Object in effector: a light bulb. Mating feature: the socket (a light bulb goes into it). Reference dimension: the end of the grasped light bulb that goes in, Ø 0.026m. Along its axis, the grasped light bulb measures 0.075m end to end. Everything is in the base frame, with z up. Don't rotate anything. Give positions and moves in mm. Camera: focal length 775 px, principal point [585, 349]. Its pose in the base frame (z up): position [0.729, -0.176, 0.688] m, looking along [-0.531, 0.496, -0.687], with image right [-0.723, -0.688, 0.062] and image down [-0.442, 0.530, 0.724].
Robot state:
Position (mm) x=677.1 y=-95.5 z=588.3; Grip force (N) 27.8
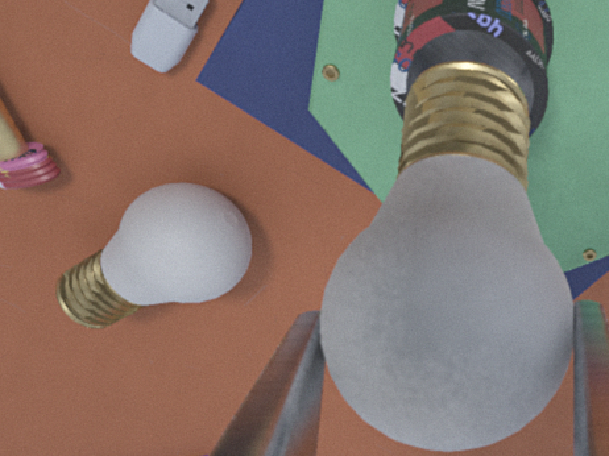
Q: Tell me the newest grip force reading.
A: 27.8 N
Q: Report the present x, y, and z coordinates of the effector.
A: x=677.1 y=-95.5 z=588.3
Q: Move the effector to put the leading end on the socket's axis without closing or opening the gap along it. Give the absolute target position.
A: x=677.1 y=-95.5 z=588.3
